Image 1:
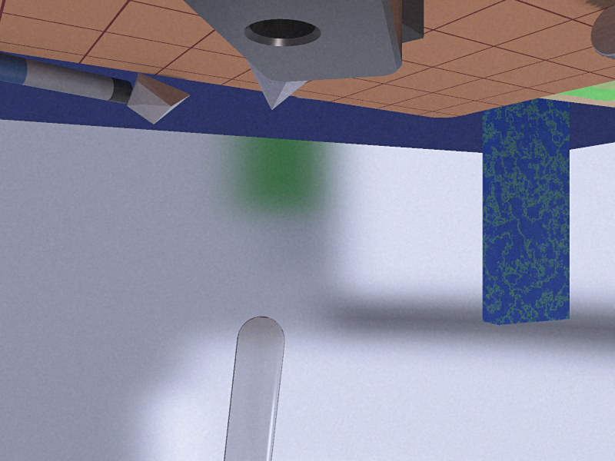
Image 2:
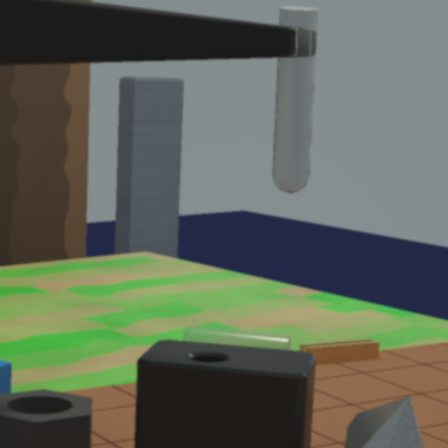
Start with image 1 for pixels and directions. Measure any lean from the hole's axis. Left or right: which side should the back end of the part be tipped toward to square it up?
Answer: Right
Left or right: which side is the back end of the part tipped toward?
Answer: Left
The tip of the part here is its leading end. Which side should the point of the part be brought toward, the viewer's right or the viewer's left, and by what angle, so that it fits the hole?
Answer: The viewer's left, 6°
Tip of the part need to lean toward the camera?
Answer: No
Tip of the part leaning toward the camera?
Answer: Yes
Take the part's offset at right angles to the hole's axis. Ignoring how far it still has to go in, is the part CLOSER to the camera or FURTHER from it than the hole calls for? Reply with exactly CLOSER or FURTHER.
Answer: FURTHER
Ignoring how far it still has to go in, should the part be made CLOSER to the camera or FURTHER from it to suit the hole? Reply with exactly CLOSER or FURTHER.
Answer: CLOSER
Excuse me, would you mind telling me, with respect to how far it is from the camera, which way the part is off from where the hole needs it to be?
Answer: Too far from the camera
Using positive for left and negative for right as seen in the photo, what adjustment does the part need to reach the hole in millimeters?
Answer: -4 mm
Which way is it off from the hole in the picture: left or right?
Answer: Left
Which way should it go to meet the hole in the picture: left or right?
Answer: Right
